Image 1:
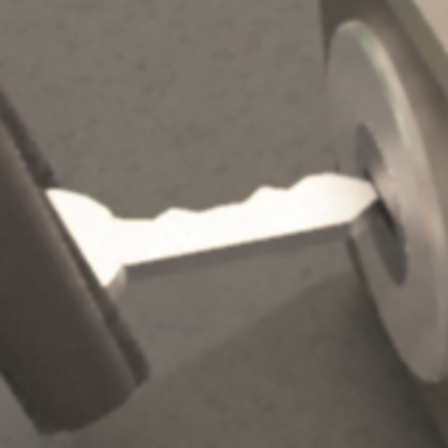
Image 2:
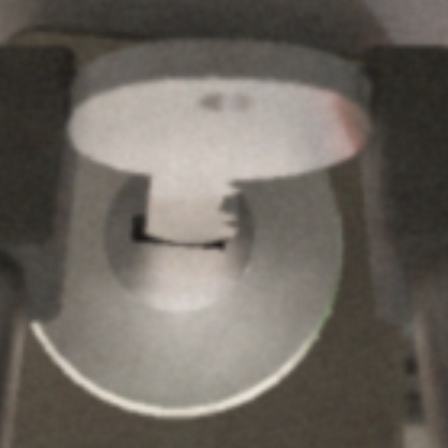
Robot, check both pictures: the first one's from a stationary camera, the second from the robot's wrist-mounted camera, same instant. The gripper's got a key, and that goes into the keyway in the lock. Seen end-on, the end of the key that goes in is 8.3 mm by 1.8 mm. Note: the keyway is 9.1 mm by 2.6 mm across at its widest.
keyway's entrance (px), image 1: (381, 204)
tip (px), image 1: (375, 198)
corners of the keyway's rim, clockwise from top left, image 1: (364, 163), (396, 221), (398, 246), (366, 188)
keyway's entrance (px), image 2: (179, 232)
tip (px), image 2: (189, 233)
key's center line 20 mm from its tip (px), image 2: (205, 168)
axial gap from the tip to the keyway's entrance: 0.2 mm
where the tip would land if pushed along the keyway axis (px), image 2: (189, 233)
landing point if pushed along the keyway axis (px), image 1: (377, 198)
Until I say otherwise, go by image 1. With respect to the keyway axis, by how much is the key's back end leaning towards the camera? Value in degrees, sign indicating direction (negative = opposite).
-3
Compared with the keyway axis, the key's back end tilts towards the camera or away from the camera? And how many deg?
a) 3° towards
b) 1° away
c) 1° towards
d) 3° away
d
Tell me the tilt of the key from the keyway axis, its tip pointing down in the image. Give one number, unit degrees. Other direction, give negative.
3
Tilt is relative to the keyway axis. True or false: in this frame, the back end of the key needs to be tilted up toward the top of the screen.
False
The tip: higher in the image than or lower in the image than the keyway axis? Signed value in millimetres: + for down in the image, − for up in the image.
-0.6
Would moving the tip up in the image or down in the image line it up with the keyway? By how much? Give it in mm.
0.6 mm down
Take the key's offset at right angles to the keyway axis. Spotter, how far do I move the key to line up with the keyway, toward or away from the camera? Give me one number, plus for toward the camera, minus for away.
+0.8 mm
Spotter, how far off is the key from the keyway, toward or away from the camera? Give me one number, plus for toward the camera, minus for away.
-0.8 mm
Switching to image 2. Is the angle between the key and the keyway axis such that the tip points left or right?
left
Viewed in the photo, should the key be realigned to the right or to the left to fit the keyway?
Left
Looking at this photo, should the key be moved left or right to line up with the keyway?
It should be moved left.
